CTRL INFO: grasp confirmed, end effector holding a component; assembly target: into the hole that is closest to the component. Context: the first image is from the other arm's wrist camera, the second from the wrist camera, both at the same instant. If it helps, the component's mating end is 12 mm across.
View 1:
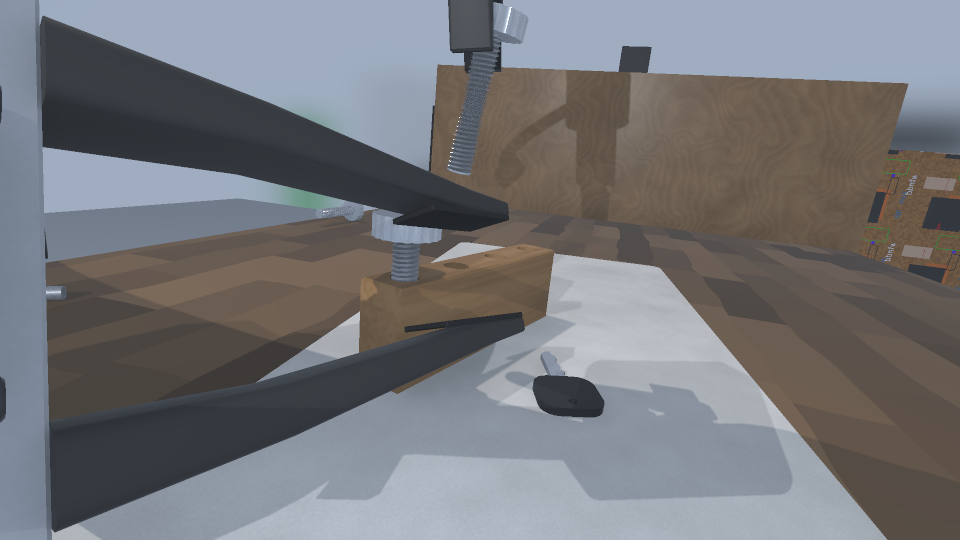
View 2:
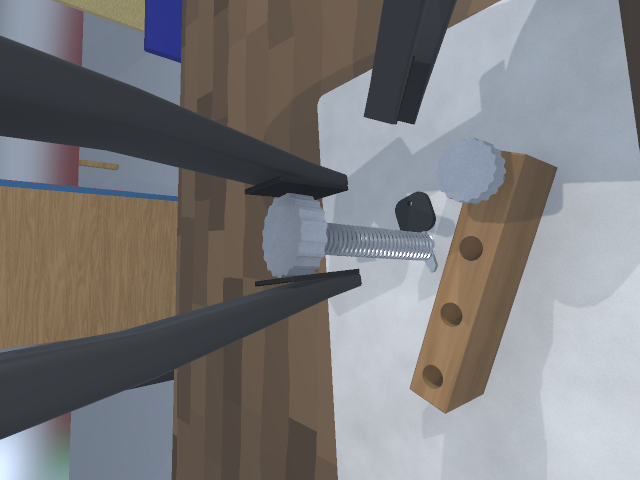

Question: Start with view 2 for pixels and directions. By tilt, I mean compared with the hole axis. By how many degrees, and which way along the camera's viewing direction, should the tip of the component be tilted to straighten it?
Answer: 10° away from the camera
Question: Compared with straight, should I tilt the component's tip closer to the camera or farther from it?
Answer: Farther from the camera.
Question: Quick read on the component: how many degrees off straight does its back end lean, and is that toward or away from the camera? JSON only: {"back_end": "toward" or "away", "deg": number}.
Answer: {"back_end": "away", "deg": 10}
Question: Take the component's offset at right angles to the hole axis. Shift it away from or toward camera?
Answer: Away
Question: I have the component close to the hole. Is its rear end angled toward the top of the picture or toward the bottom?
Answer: Top
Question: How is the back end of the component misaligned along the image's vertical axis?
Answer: Tilted up
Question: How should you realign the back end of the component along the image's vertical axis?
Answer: Tilt it down
